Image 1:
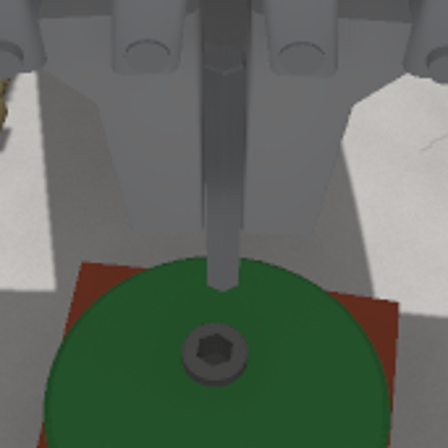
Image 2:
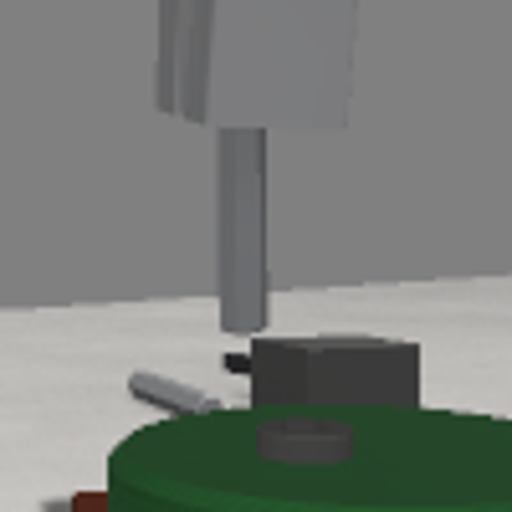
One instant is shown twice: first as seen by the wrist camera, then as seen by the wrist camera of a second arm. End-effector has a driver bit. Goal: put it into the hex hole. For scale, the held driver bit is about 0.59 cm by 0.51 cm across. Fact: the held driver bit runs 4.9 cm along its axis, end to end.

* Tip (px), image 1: (222,278)
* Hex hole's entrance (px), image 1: (214,349)
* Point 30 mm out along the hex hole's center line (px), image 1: (215,252)
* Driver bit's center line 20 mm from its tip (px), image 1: (223,202)
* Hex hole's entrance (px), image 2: (305,427)
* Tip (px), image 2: (243,330)
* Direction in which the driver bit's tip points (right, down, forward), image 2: [0.02, 0.99, 0.10]
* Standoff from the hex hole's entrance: 11.4 mm
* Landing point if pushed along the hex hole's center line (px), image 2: (241,426)
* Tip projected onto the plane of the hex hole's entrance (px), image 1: (221,312)

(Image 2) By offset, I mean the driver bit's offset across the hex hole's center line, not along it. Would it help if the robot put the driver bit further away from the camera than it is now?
Yes

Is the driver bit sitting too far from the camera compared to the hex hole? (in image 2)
No
